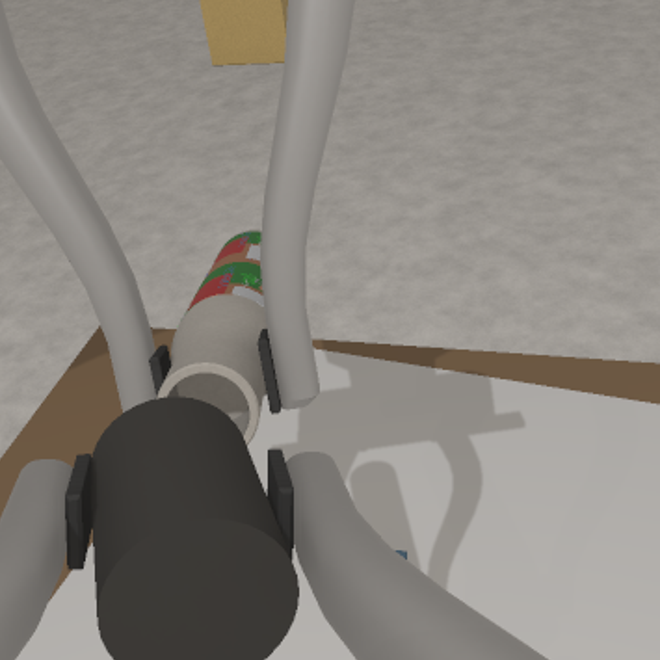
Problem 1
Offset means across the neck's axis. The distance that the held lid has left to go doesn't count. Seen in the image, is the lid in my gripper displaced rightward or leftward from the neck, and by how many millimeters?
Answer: Leftward, 3 mm
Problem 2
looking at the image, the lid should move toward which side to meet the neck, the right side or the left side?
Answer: the right side
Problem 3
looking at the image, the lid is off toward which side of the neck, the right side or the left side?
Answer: the left side
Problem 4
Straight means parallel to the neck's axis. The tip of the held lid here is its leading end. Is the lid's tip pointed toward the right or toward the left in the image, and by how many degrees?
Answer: Toward the left, 16°
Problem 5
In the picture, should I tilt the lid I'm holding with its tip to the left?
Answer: No
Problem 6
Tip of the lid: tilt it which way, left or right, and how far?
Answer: 16° to the right
